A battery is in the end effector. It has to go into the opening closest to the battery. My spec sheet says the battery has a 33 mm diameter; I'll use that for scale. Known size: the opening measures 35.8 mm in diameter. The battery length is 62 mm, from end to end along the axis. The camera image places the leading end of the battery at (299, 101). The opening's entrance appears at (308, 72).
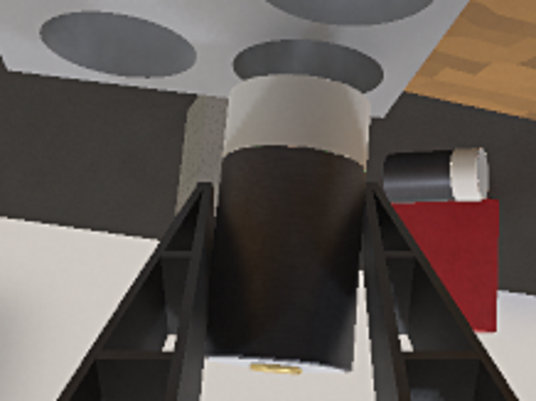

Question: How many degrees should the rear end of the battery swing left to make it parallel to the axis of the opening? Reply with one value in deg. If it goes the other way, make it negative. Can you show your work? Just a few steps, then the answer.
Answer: Leading end at (299, 101)
50 mm back along its center line: (280, 314)
If it were straight, that would be at (281, 315)
The difference has a component of 1.2 px left
At about 4.57 px/mm, that's 1.2 / 4.57 = 0.3 mm
Its rear end leans asin(0.3 / 50) = 0° that way
=> 0
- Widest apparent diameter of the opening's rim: 151 px
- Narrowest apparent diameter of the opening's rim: 60 px
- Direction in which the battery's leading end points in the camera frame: [0.09, -0.96, 0.26]
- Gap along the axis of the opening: 7.4 mm
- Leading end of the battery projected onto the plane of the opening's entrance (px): (302, 71)
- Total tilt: 0 deg
